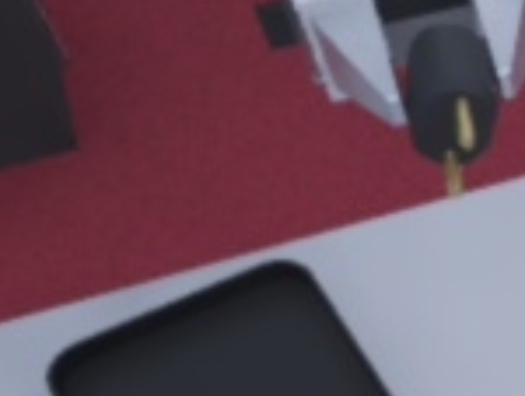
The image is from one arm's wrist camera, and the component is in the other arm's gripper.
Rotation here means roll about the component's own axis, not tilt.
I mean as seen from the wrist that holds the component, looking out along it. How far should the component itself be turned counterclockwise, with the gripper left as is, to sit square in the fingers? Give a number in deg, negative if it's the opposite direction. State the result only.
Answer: -22
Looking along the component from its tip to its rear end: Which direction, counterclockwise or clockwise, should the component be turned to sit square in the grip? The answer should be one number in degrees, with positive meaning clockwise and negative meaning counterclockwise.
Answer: -22
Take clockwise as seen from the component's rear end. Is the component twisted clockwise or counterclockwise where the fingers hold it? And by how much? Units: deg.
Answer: 22° counterclockwise
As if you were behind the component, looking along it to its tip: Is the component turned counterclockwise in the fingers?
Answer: yes
